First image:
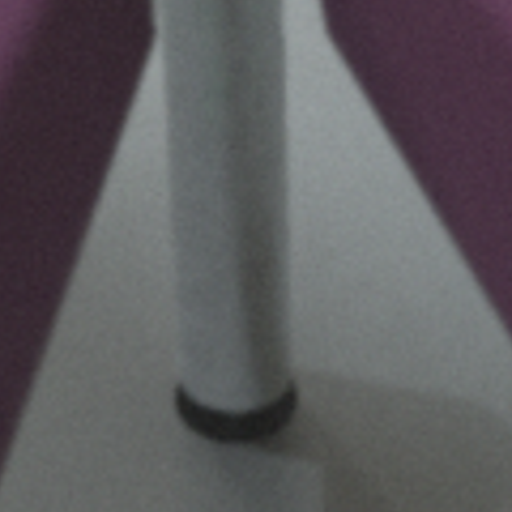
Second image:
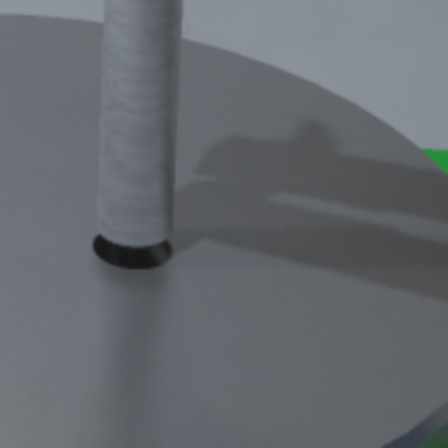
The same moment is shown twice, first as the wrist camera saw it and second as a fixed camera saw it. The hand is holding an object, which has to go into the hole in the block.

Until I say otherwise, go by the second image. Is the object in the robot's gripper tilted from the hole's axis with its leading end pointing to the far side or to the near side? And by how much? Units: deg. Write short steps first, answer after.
If it were straight, the object would be seen about 59° from end-on
It's seen about 61° from end-on
Its tail end leans 61 - 59 = 2° to the far side, so its leading end points to the near side
Answer: near side, 2 degrees

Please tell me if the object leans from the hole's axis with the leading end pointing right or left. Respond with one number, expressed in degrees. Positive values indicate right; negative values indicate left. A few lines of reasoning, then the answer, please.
Leading end at [135, 234]
20 mm back along its center line: [141, 65]
If it were straight, that would be at [152, 69]
The difference has a component of 11.6 px left
At about 9.68 px/mm, that's 11.6 / 9.68 = 1.2 mm
Its tail end leans asin(1.2 / 20) = 3° that way, so its leading end points right
Answer: 3
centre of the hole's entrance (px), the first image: [235, 396]
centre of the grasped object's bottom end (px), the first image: [235, 380]
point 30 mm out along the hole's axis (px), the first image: [213, 46]
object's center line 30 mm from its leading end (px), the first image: [222, 8]
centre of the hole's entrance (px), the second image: [132, 248]
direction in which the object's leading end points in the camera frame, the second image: [-0.02, 0.91, 0.42]
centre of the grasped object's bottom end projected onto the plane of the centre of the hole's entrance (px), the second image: [133, 248]
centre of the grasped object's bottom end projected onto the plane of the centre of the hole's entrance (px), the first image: [236, 397]
